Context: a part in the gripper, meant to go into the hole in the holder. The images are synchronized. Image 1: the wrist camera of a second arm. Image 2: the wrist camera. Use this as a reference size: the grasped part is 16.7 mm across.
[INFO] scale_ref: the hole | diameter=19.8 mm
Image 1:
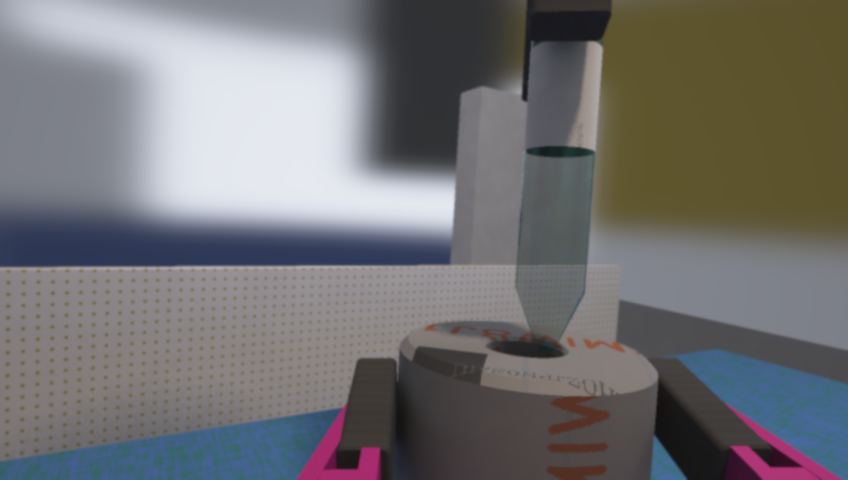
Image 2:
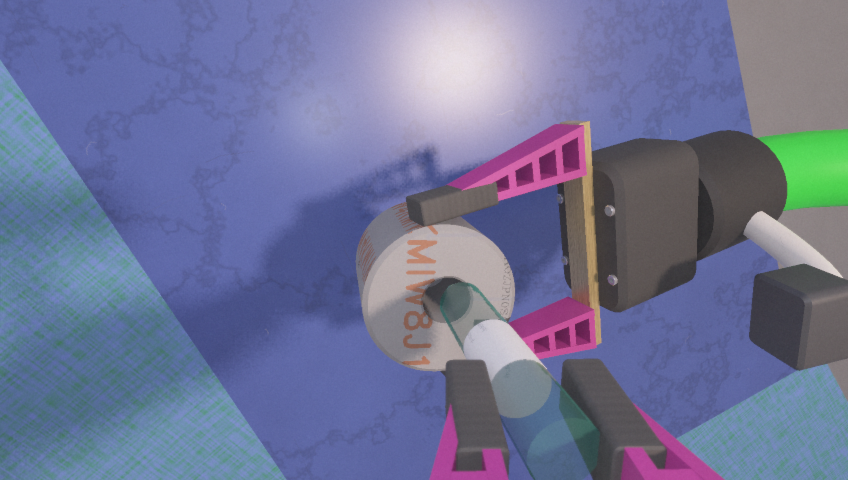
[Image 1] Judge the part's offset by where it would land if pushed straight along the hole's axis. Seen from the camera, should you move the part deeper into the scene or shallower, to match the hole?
Deeper
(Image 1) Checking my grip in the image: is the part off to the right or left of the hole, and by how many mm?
Right, 5 mm
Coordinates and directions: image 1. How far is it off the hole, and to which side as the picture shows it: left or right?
5 mm to the right
